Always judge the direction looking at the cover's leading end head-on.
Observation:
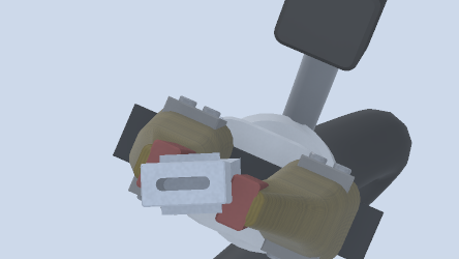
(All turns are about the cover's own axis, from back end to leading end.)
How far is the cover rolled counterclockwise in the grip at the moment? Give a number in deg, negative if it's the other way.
26
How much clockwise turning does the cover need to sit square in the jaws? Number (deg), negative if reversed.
26
